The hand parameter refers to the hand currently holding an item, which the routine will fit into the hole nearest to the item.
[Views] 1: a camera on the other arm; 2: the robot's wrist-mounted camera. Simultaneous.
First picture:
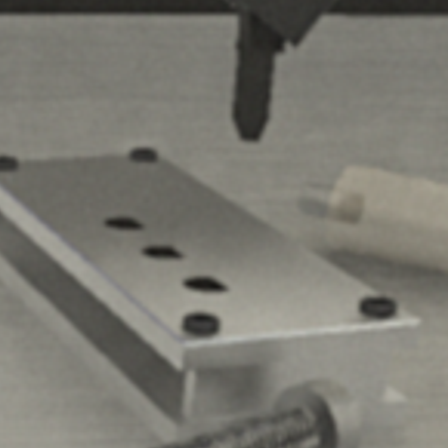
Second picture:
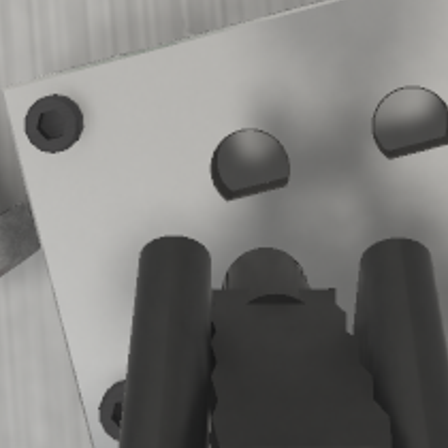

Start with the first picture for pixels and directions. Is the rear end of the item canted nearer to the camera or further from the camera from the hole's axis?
further
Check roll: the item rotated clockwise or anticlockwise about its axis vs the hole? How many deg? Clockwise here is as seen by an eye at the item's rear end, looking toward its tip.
clockwise, 16°
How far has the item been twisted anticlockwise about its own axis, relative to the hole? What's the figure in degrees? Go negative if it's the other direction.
-16
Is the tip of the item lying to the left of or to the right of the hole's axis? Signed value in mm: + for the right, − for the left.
+4.9
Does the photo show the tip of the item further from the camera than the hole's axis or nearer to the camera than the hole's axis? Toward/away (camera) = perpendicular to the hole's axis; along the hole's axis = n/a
further
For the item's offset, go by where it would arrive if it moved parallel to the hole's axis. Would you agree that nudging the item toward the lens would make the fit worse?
No
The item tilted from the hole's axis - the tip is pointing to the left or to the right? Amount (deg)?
right, 1°
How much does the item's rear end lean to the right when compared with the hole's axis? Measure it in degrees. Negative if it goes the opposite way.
-1
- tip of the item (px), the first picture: (251, 141)
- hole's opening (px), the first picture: (207, 284)
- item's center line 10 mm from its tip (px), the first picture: (256, 80)
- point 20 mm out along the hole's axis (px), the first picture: (218, 173)
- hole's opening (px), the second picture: (250, 168)
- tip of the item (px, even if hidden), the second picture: (262, 278)
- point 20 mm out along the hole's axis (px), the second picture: (232, 204)
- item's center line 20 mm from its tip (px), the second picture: (277, 355)
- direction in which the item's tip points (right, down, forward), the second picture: [-0.04, 0.02, 1.00]
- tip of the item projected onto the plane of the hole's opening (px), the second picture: (278, 220)
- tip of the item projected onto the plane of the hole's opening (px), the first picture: (235, 278)
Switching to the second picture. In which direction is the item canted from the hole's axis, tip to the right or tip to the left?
left
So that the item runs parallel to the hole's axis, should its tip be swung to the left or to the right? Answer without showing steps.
right
